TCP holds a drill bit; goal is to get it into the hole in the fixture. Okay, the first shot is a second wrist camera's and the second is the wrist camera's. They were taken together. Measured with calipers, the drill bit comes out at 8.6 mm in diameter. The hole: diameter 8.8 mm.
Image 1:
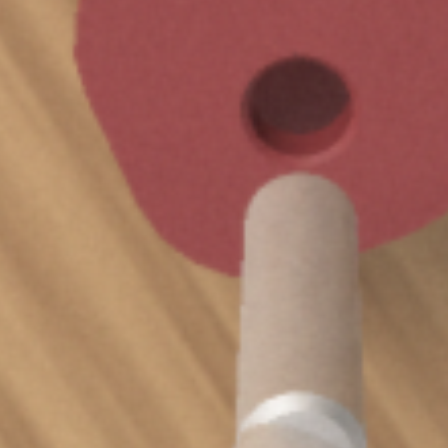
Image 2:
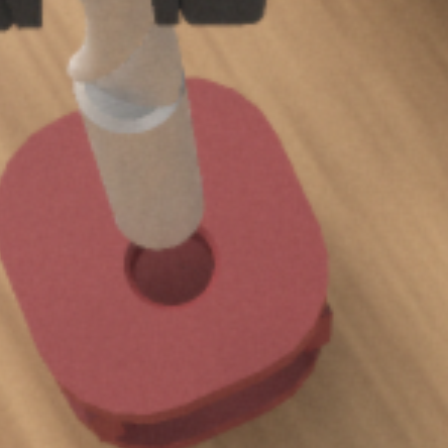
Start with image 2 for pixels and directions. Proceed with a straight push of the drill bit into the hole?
Yes. It's lined up and straight, so guide it straight in.
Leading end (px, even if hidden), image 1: (300, 220)
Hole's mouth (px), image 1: (300, 111)
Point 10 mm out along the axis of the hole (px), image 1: (300, 157)
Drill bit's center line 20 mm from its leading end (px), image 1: (300, 336)
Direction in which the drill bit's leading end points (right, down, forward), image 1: [0.00, -0.46, 0.89]
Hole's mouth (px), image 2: (172, 263)
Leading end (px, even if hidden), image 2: (159, 207)
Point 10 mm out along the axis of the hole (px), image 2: (166, 239)
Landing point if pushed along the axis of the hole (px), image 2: (172, 263)
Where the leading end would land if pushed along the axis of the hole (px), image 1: (300, 112)
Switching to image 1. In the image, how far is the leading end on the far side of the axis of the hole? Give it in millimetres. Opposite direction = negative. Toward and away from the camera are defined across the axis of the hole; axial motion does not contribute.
0.1
